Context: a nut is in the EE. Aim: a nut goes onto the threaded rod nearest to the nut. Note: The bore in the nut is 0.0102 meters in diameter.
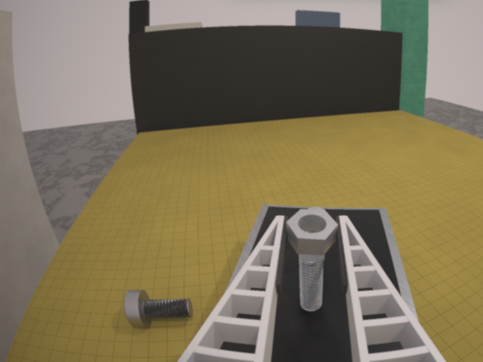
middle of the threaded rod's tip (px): x=311, y=254
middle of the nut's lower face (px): x=311, y=239
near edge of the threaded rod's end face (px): x=311, y=262
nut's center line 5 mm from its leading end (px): x=311, y=230
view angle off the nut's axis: 45°
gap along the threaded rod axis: 7.3 mm
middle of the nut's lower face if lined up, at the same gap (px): x=311, y=239
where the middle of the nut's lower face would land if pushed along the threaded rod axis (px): x=311, y=254
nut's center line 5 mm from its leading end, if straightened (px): x=311, y=229
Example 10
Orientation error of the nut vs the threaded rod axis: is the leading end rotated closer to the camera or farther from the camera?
farther
